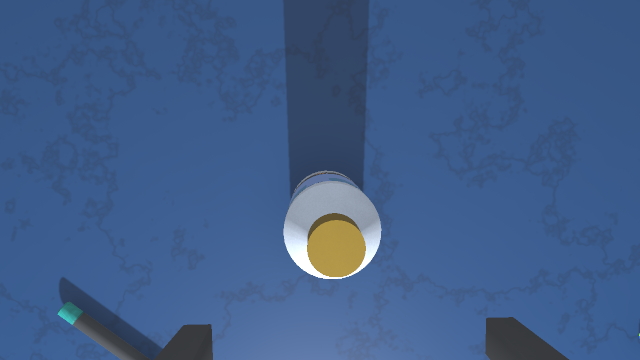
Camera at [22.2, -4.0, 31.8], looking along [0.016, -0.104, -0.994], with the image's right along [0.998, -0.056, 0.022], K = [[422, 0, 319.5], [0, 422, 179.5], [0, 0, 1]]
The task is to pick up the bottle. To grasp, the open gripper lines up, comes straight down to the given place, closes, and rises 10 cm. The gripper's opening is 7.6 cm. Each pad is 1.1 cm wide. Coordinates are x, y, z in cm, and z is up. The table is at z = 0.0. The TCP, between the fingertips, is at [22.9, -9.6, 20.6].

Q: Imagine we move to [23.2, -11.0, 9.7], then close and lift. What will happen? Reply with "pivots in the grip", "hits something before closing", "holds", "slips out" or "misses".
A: slips out

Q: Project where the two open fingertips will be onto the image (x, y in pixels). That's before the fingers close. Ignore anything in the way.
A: [266, 267] and [407, 264]
